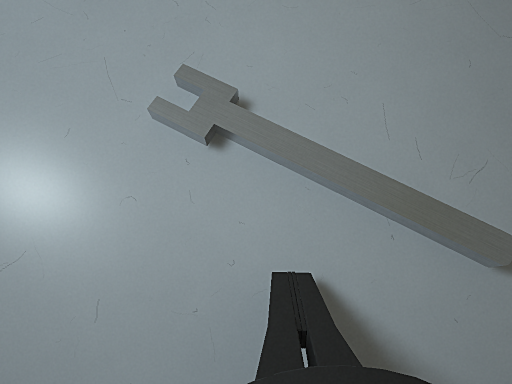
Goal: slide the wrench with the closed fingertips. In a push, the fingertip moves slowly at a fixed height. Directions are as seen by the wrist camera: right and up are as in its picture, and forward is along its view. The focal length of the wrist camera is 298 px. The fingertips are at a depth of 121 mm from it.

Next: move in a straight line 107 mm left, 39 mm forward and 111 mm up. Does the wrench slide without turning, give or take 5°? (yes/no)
yes
